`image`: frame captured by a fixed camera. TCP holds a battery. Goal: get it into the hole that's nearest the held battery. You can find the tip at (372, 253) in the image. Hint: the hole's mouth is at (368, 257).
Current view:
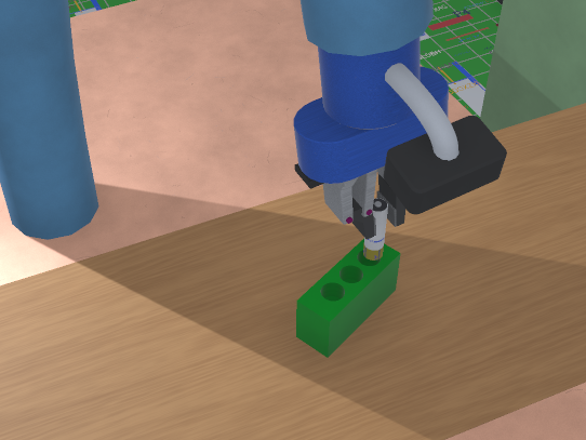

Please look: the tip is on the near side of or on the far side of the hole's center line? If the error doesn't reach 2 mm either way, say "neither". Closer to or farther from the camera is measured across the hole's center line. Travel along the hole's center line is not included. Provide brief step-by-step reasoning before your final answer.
Tip at (372, 253), hole at (368, 257)
Gap along the axis ≈ 1.3 mm
Pushed straight in, it lands at (372, 254)
Its miss has a component of 3.1 px to the far side
Scale that way ≈ 1.0 px/mm
Offset = 3.1 / 1.0 = 3.1 mm
Final answer: far side
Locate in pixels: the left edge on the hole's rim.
(357, 256)
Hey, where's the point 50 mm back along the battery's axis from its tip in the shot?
(377, 204)
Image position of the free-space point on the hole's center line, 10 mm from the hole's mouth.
(369, 248)
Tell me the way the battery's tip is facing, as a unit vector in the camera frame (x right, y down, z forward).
[0.02, 0.70, 0.71]
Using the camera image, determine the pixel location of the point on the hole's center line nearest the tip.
(369, 256)
